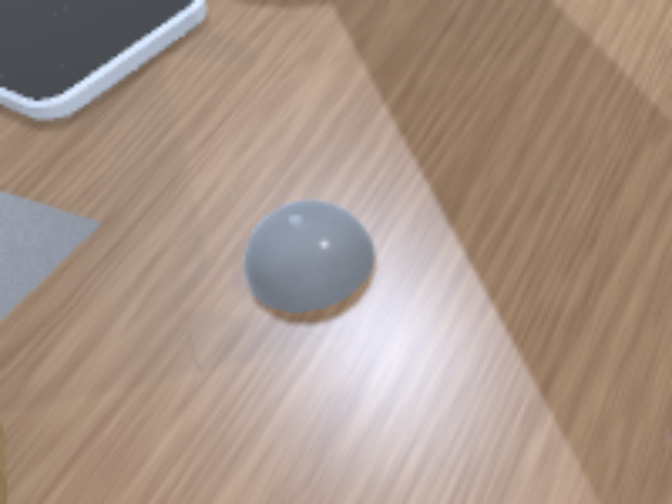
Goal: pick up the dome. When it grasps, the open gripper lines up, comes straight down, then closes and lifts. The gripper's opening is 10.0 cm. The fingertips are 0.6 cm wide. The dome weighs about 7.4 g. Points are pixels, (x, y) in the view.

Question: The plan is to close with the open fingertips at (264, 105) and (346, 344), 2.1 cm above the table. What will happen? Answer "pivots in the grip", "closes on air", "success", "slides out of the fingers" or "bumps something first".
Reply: closes on air
